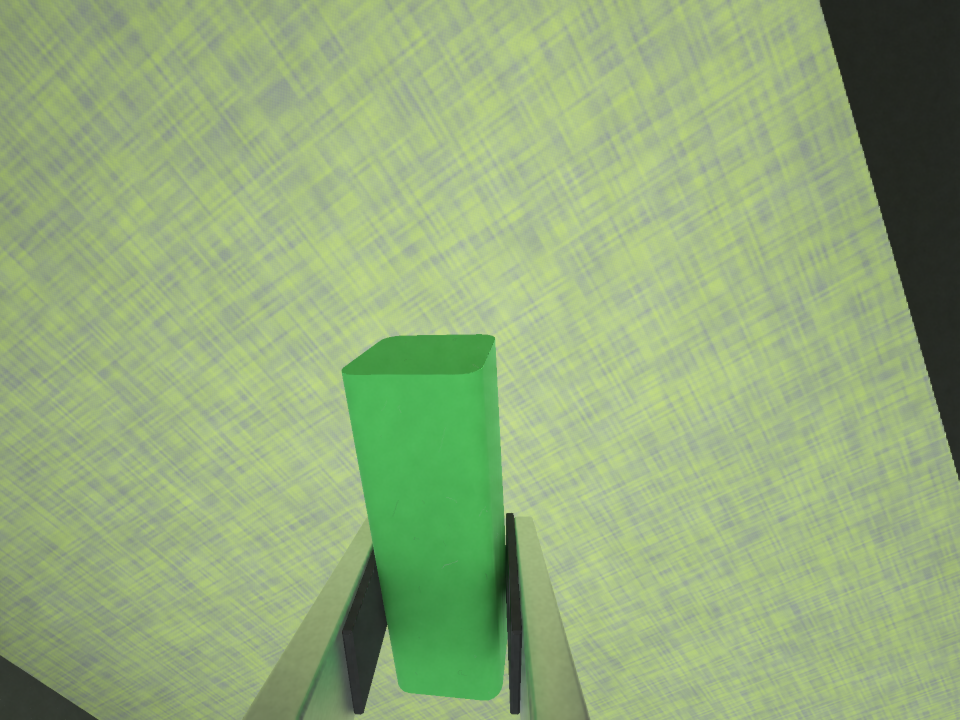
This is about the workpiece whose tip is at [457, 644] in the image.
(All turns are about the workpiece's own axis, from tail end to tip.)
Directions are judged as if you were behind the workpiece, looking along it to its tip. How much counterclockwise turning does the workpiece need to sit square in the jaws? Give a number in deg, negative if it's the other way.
7
